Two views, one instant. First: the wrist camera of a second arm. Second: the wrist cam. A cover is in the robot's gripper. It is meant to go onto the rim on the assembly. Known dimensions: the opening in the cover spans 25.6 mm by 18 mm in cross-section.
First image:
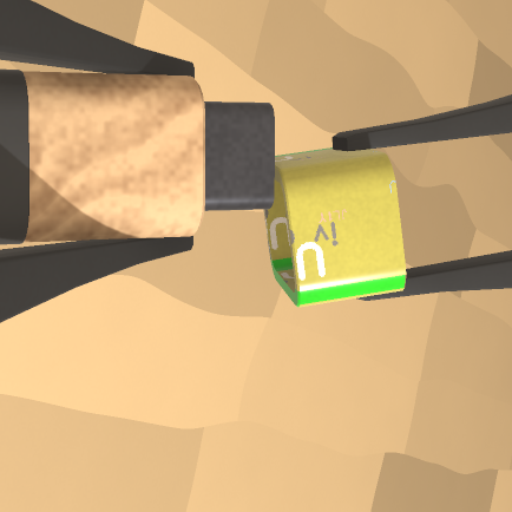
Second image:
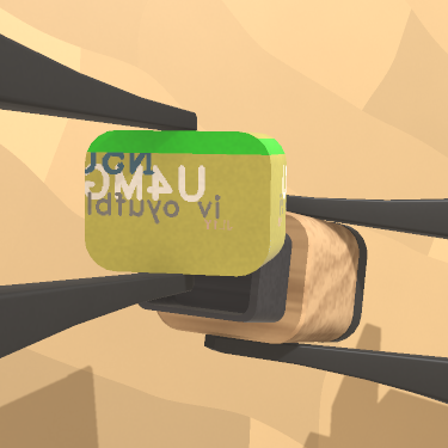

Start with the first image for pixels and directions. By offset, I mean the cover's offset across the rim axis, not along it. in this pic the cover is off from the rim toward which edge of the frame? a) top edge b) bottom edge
b
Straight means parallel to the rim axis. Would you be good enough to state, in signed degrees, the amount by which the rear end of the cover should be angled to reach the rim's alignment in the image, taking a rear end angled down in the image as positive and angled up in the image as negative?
+7°
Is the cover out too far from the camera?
No
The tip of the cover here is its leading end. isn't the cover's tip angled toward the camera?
no
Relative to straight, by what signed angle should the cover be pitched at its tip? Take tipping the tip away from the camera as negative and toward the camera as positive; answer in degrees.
+16°
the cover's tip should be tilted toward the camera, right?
yes
